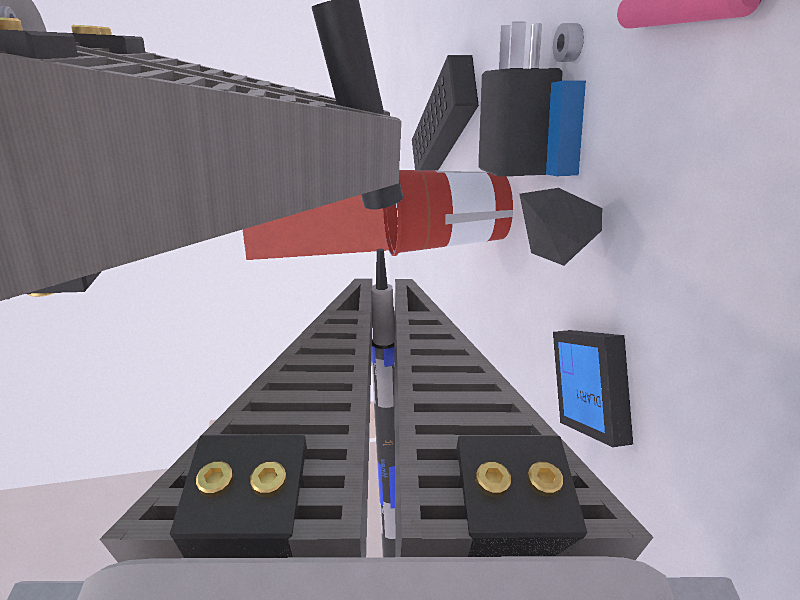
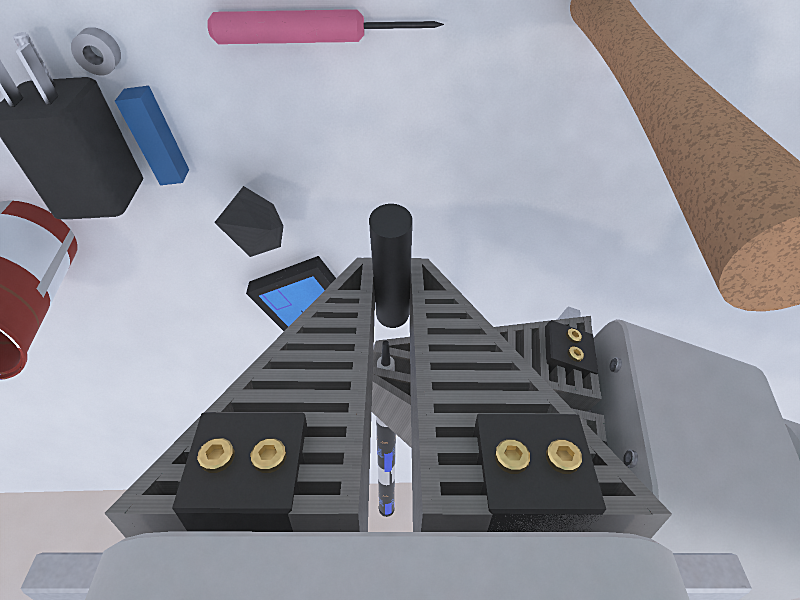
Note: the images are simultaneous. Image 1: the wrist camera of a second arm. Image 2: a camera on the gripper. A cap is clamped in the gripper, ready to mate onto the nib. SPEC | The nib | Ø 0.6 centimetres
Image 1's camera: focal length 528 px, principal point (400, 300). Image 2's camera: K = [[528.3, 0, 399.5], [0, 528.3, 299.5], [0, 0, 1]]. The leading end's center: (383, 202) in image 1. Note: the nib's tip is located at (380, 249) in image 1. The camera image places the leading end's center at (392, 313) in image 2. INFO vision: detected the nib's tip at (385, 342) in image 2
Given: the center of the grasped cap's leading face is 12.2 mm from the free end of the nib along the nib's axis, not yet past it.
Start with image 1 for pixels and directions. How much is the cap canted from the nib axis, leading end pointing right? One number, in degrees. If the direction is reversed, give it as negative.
11
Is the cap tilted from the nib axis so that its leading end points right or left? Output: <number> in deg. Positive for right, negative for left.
11
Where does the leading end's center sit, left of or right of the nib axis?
Right
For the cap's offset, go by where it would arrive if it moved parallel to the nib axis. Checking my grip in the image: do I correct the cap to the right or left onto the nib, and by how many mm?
Left, 1.3 mm
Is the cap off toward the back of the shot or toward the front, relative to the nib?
Toward the front
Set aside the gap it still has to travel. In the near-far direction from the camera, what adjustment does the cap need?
Move it farther from the camera.
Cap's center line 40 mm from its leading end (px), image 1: (336, 8)
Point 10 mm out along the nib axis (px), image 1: (378, 209)
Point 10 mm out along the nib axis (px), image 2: (385, 321)
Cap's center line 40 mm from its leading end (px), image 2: (390, 224)
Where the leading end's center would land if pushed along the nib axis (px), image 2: (392, 340)
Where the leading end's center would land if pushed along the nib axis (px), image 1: (385, 252)
